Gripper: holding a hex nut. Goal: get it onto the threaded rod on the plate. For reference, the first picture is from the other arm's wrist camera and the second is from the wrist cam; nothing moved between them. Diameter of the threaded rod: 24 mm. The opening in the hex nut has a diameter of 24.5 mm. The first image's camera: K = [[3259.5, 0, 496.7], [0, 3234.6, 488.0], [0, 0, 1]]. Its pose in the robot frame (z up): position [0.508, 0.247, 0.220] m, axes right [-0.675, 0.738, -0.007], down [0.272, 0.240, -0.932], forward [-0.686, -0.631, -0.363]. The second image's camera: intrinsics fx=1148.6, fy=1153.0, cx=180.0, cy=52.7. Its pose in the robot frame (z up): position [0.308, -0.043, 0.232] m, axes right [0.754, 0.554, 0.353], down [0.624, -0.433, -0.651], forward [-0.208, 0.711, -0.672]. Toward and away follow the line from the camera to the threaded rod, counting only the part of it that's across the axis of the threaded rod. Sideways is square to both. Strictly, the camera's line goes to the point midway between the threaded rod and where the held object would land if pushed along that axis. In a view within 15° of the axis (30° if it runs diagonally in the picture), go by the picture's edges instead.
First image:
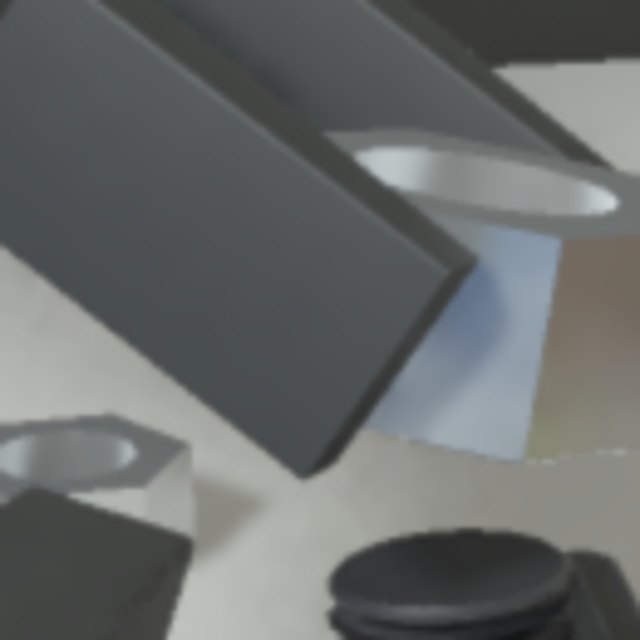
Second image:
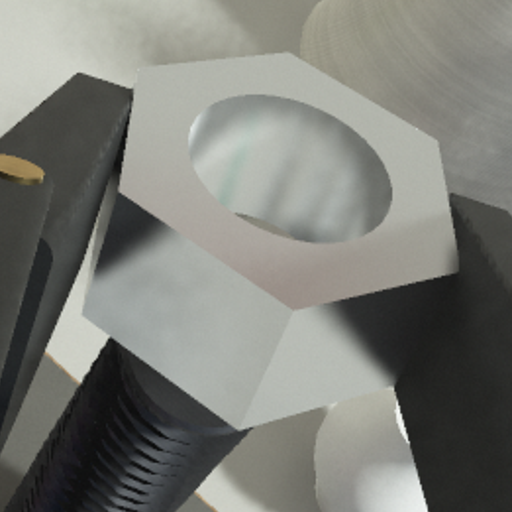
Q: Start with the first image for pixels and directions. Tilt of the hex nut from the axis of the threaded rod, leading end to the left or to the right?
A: left

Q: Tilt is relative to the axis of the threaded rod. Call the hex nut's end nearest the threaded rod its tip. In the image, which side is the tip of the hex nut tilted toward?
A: Left

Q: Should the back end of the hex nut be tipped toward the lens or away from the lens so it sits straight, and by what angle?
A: Toward the lens, 1.8°

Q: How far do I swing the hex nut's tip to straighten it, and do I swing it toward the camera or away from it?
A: 1.8°, away from the camera
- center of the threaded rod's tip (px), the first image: (448, 566)
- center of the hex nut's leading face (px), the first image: (448, 393)
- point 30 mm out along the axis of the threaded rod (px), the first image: (426, 259)
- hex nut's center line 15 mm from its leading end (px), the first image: (474, 237)
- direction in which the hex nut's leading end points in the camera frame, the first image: [-0.16, 0.95, 0.27]
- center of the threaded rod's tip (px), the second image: (203, 348)
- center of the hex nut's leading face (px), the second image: (242, 282)
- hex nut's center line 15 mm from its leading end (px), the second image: (277, 197)
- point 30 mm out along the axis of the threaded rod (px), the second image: (286, 237)
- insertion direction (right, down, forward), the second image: [-0.31, 0.62, 0.72]
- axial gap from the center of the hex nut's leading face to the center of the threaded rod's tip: 16.9 mm
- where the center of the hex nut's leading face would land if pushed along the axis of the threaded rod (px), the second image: (198, 340)
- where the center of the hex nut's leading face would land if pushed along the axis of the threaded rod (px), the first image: (460, 563)

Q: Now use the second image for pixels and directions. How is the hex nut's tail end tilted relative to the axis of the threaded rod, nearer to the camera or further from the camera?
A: further

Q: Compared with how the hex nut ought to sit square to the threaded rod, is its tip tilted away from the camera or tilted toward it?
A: Toward it
